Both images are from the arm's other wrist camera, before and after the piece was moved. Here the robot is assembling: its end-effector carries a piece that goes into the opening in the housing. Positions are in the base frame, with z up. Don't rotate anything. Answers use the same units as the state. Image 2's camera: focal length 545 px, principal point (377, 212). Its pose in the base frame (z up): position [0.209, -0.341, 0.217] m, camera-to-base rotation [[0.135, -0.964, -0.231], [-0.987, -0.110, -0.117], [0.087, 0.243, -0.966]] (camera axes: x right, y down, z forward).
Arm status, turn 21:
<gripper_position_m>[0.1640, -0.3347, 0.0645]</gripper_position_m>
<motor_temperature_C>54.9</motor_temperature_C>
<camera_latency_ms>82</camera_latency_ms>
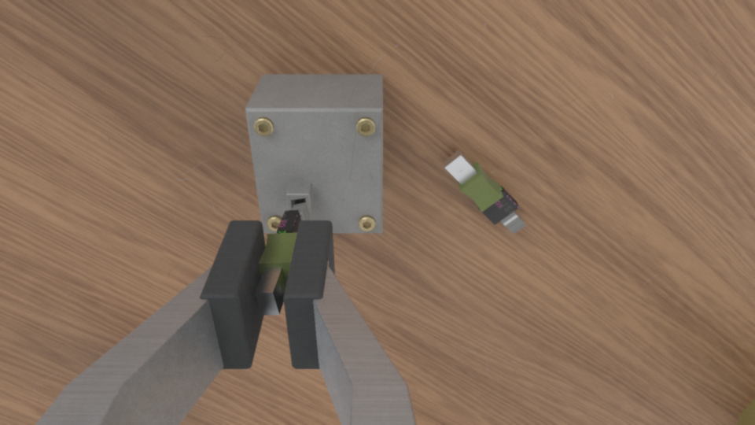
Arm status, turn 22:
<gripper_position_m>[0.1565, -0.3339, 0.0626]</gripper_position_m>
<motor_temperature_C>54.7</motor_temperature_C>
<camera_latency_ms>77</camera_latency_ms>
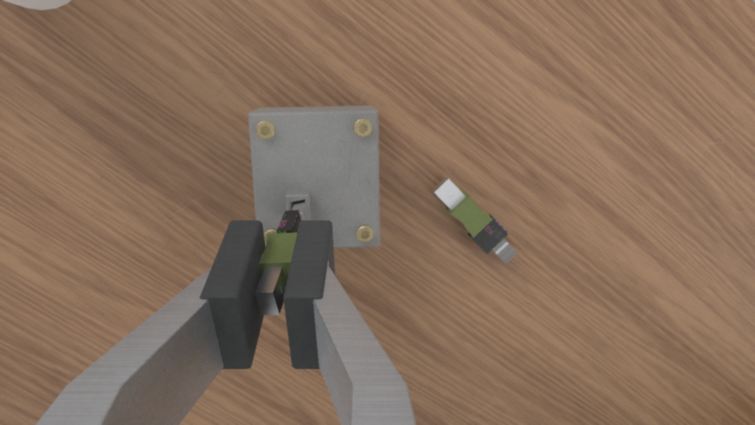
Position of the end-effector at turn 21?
[0.1640, -0.3347, 0.0645]
